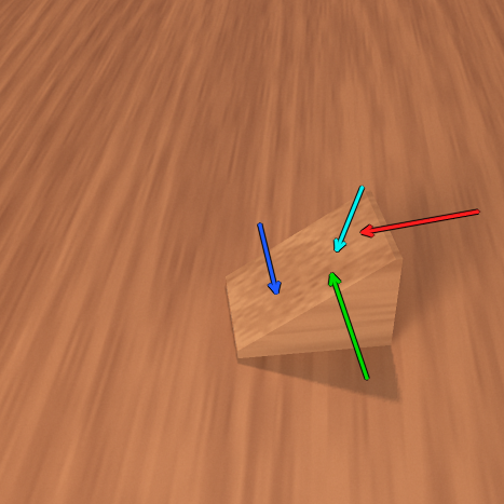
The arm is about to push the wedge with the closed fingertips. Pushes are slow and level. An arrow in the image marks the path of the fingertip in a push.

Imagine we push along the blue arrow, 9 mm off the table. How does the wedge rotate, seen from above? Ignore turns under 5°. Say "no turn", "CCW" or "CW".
CCW
